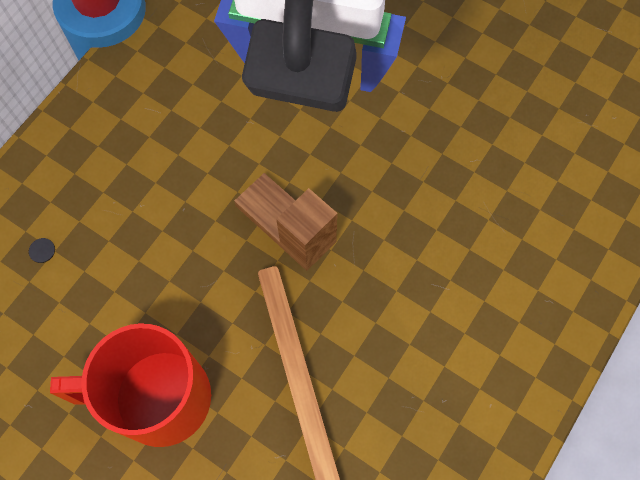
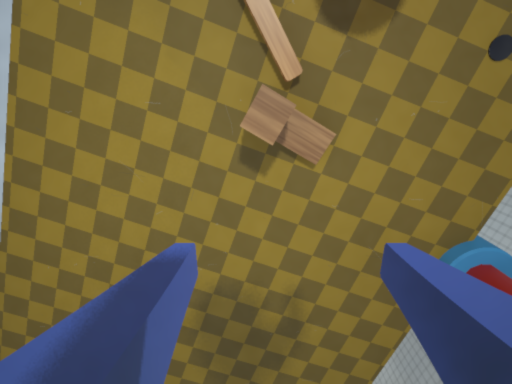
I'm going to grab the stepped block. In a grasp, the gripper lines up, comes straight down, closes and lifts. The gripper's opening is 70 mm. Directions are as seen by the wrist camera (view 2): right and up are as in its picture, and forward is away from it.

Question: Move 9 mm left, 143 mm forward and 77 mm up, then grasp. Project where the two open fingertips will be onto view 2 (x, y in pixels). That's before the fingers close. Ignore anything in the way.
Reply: (222, 136) and (297, 135)

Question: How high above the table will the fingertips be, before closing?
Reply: 53 mm

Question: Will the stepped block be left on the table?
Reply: Yes

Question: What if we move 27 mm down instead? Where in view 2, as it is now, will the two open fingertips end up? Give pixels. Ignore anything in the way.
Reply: (196, 330) and (382, 331)

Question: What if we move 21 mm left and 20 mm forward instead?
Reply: (160, 247) and (314, 247)
